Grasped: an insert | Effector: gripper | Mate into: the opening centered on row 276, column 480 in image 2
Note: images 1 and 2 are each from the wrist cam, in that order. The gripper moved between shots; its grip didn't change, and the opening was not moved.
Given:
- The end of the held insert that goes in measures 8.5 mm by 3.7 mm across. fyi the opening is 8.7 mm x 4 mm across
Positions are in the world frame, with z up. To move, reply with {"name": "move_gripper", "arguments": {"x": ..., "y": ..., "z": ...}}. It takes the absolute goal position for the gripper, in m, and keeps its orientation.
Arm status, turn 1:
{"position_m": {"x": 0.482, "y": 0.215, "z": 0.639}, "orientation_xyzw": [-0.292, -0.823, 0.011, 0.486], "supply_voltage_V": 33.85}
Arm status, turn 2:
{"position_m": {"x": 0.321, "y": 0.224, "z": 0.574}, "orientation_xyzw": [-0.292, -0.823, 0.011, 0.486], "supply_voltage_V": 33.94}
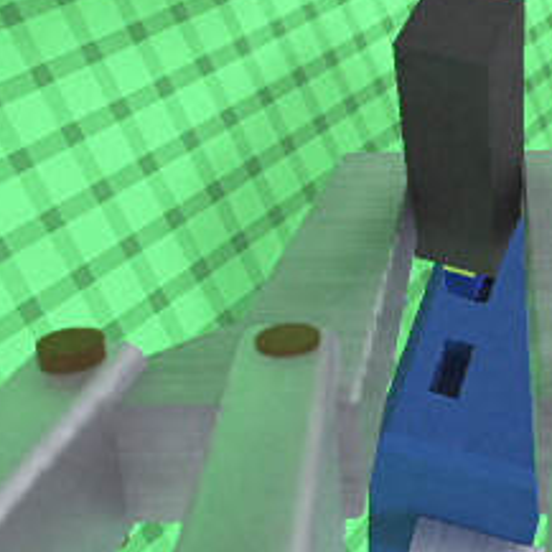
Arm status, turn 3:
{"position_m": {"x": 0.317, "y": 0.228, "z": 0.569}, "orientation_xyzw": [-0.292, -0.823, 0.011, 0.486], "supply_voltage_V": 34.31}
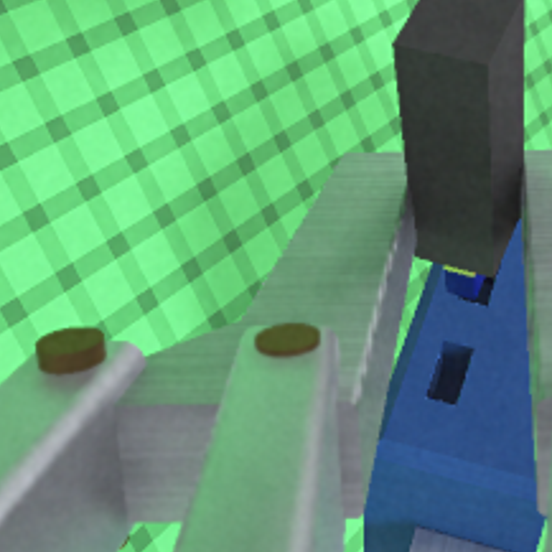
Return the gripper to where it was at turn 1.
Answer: {"name": "move_gripper", "arguments": {"x": 0.482, "y": 0.215, "z": 0.639}}
